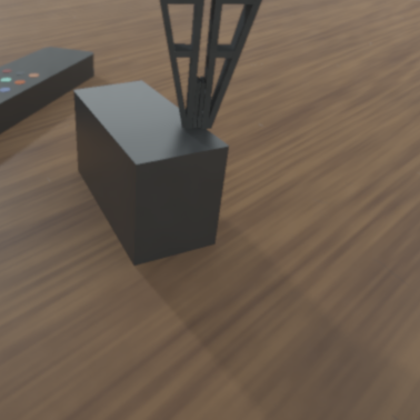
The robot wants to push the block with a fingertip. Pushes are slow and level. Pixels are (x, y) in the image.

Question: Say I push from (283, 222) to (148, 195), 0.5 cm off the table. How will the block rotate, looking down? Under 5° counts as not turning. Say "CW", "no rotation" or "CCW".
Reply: CW
